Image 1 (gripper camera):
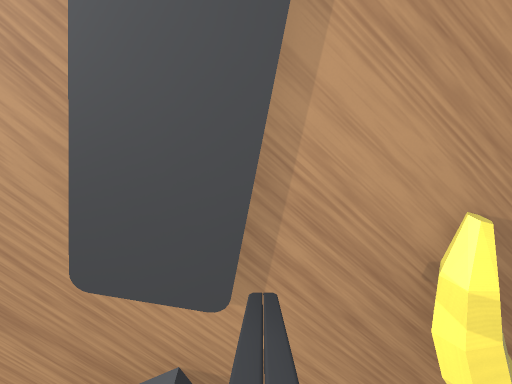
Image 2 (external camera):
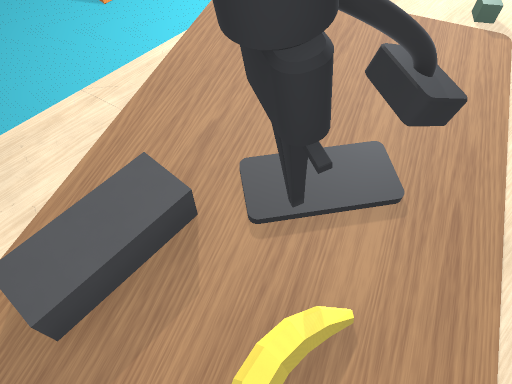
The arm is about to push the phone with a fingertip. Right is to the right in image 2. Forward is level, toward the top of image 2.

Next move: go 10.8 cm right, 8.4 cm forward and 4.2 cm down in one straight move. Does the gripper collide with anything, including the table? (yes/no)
yes
